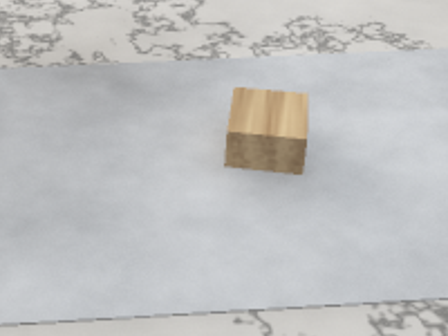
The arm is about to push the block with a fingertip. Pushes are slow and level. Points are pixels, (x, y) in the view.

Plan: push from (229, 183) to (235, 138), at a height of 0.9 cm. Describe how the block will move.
It slides, and turns clockwise by about 25° (seen from above).
